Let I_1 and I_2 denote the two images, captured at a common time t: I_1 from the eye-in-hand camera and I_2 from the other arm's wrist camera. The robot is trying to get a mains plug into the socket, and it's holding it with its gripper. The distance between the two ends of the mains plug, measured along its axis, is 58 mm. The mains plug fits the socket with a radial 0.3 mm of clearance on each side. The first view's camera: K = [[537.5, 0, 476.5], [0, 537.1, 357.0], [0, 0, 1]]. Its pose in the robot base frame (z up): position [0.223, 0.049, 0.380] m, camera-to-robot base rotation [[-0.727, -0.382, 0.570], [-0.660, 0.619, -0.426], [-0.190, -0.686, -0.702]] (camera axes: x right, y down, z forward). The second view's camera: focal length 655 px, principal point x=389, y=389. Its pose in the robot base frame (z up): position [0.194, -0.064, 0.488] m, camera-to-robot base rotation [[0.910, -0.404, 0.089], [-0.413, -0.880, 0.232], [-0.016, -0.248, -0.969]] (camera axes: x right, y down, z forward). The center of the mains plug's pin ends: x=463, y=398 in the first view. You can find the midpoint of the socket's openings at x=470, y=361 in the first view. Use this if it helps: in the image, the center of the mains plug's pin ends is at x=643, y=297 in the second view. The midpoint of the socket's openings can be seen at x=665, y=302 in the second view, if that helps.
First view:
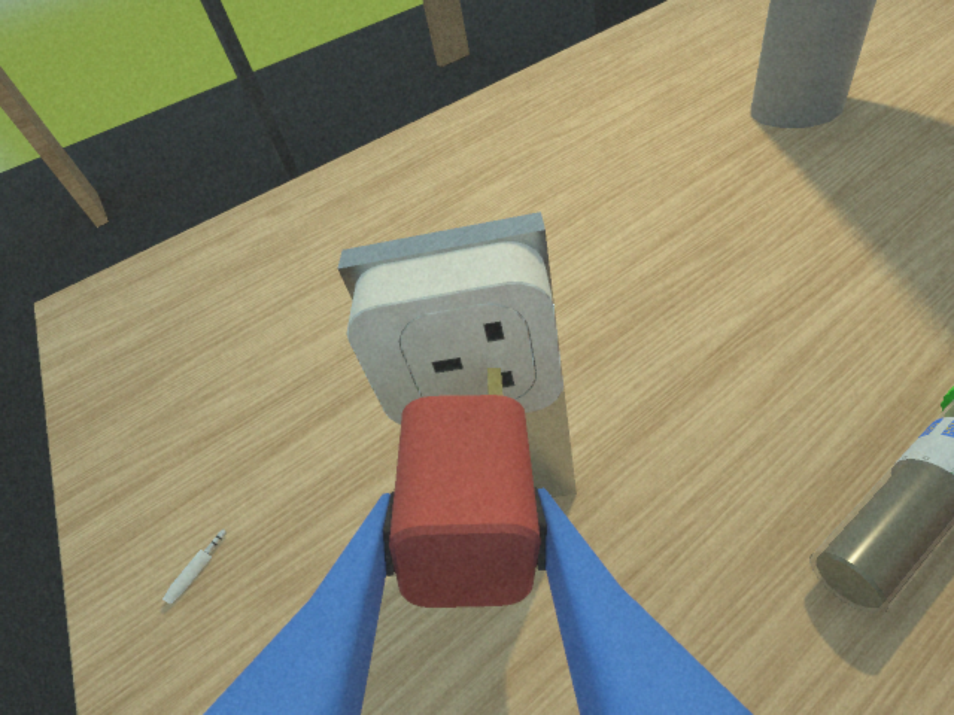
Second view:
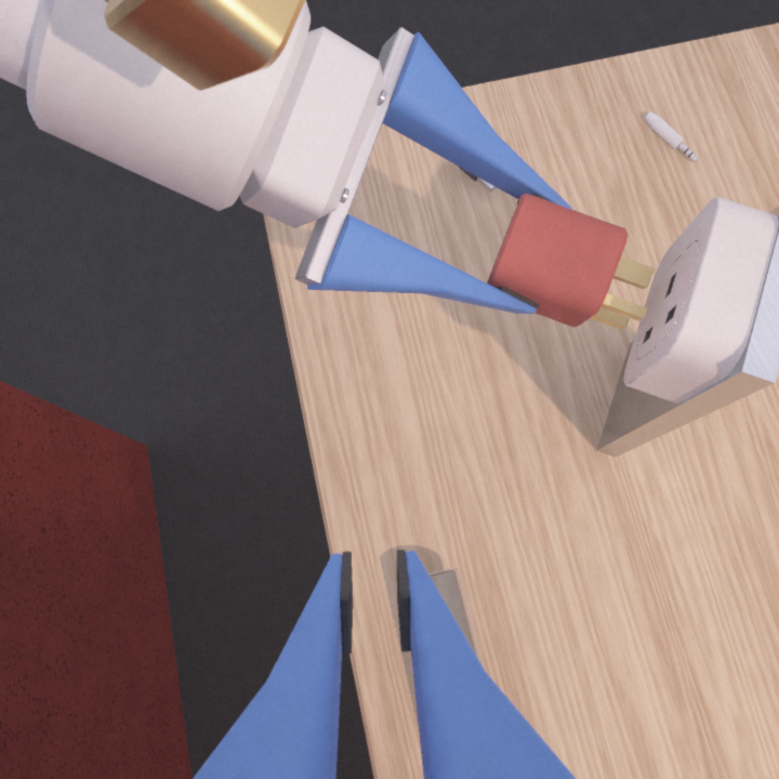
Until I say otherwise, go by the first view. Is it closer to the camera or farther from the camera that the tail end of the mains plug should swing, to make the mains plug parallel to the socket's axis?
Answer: farther
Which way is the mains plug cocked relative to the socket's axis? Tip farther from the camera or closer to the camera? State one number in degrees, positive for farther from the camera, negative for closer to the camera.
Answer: 2
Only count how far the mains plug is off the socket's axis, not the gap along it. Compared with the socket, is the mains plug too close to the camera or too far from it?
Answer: Too far
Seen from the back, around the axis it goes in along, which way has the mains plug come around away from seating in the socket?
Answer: Clockwise
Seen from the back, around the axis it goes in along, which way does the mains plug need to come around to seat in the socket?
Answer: Counterclockwise
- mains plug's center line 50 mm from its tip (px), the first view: x=465, y=542
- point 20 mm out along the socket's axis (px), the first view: x=472, y=410
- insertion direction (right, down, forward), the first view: [-0.04, -0.71, 0.70]
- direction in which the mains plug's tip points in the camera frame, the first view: [-0.03, -0.69, 0.73]
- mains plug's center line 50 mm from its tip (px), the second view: x=521, y=252
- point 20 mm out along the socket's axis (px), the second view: x=613, y=285
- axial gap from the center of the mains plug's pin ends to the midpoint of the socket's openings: 6.2 mm
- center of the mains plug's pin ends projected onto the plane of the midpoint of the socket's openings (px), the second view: x=658, y=302
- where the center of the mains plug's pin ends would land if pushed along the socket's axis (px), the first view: x=463, y=384
